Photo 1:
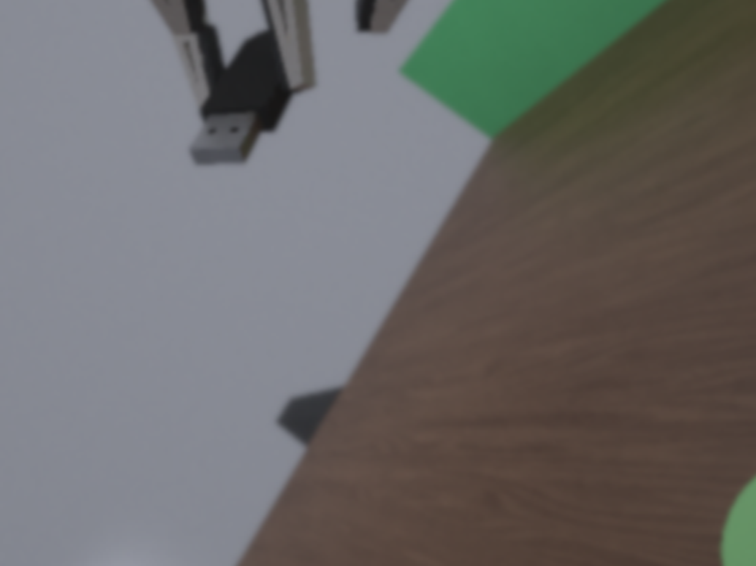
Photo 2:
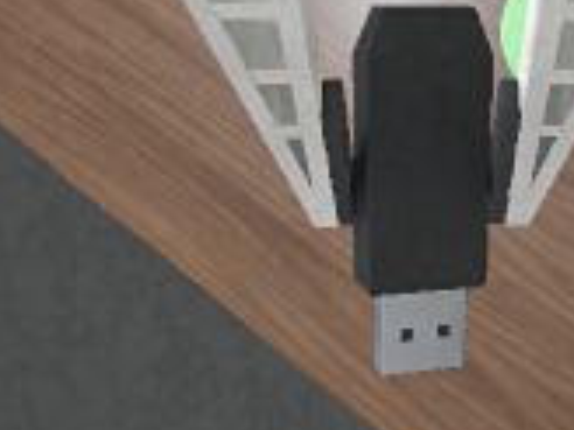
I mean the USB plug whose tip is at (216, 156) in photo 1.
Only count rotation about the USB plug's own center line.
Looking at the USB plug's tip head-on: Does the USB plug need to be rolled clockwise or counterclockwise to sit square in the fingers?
counterclockwise
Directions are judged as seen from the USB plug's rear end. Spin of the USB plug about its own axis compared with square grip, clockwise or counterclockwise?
counterclockwise
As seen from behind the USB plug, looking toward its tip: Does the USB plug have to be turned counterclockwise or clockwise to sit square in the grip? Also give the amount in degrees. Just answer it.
clockwise, 18°
